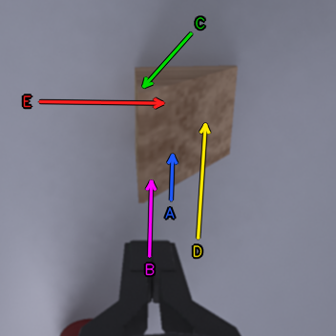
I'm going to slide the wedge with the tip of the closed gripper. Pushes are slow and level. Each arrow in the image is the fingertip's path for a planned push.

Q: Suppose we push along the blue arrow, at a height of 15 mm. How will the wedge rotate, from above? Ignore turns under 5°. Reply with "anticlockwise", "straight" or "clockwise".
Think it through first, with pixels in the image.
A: The push goes from (171, 199) to (172, 155).
In the image, it goes mostly up.
The center of mass is at (173, 122).
The push's line passes through the center of mass.
Pushing up, through the center of mass, slides it with almost no turn.
Answer: straight
